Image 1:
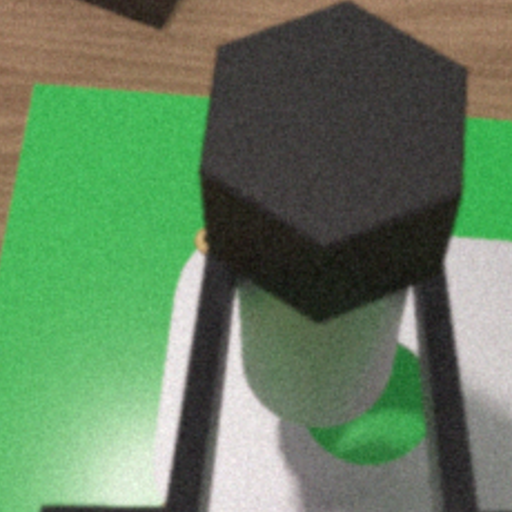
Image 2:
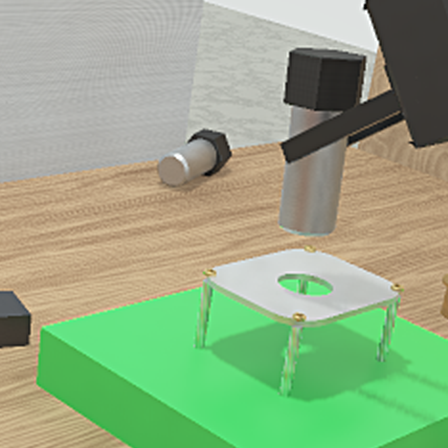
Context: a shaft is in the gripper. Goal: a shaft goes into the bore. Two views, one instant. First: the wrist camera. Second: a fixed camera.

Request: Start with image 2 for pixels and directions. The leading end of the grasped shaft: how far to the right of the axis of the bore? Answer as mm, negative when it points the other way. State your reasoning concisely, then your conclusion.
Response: Tip at (306, 230), bore at (305, 284)
Gap along the axis ≈ 28.3 mm
Pushed straight in, it lands at (295, 289)
Its miss has a component of 9.3 px to the left
Scale that way ≈ 2.22 px/mm
Offset = 9.3 / 2.22 = 4.2 mm
=> -4.2
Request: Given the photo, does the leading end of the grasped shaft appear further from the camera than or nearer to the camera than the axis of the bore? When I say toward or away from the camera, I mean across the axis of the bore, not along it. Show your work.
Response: Image 2: tip at (306, 230), bore at (305, 284)
Image 1: tip at (316, 360), bore at (367, 398)
Let g be the gap along the axis, d the offset away from image 2's camera, and s the offset to the right in image 2
s ≈ -4.2 mm
In image 2 it looks 23.3 mm out along the axis: 0.93 g + 0.36 d = 23.3
In image 1 it looks -9.4 mm across the axis (right is positive): 0.76 d + 0.65 s = -9.4
Solving: g = 28.5 mm, d = -8.8 mm
=> Nearer
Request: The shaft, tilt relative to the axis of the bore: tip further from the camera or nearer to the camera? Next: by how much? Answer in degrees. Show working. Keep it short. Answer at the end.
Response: If it were straight, the shaft would be seen about 72° from end-on
It's seen about 76° from end-on
Its top leans 76 - 72 = 4° further from the camera, so its tip points nearer to the camera
=> Nearer, 4°
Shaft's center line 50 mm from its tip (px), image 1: (328, 219)
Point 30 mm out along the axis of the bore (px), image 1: (374, 350)
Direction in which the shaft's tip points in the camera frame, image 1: [-0.03, 0.46, 0.89]
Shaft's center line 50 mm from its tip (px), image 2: (320, 114)
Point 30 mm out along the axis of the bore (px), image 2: (317, 221)
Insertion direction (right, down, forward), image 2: [-0.13, 0.89, 0.44]
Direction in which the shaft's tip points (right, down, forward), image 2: [-0.09, 0.93, 0.37]
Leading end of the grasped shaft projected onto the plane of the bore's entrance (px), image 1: (316, 404)
